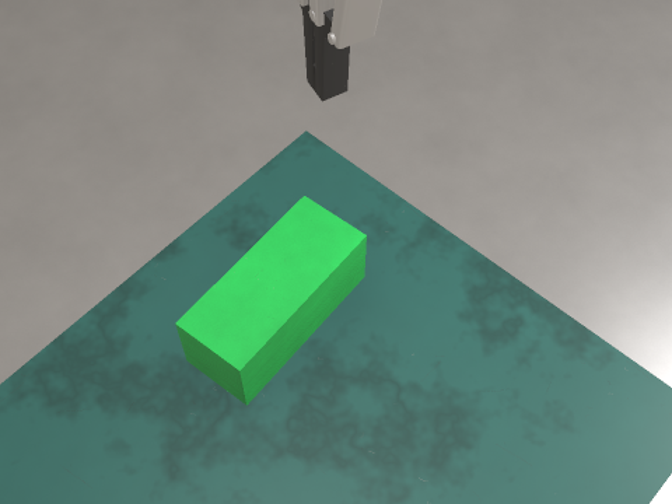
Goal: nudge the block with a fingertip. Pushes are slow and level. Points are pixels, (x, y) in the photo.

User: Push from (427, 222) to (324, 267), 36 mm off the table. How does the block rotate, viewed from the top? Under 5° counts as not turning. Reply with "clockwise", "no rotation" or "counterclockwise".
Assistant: no rotation
